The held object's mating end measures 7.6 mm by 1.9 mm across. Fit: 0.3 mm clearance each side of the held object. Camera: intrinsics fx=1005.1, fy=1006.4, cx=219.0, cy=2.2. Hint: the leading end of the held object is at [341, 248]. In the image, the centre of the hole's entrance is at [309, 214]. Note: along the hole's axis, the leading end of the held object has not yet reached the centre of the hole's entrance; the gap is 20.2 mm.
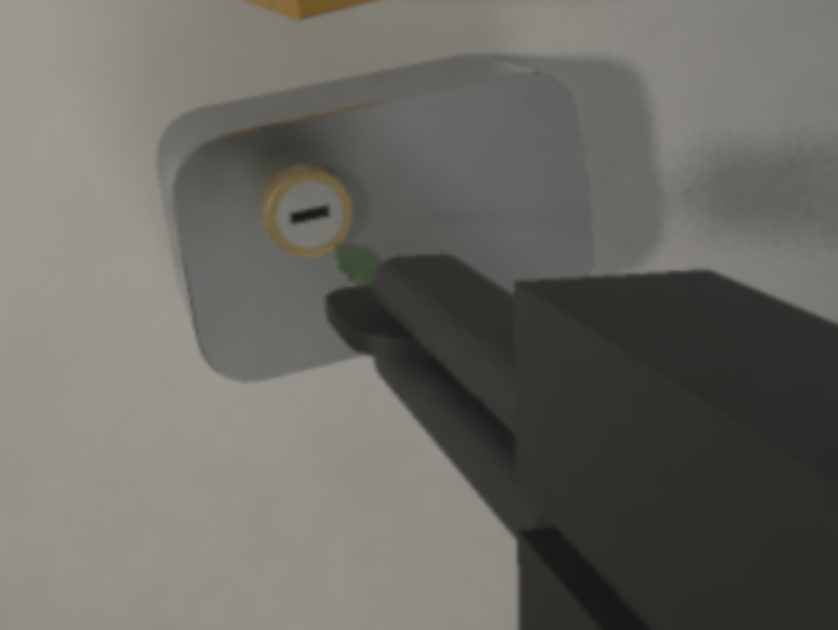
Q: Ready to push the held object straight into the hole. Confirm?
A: Not yet. Swing the held object's back end 4° toward the bottom of the picture, pivoting on its tip. Turn it 10° anticlockwise, as seen from its back end. Move the held object 0.6 mm to the left. Then push it straight in.
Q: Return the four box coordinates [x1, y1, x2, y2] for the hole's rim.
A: [289, 204, 330, 224]
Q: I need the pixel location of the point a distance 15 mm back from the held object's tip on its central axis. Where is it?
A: [366, 270]
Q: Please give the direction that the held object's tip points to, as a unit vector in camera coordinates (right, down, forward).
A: [-0.15, -0.01, 0.99]
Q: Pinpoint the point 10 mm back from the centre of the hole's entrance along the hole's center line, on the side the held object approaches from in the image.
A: [323, 229]
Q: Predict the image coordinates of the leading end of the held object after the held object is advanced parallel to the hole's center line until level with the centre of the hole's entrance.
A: [312, 216]
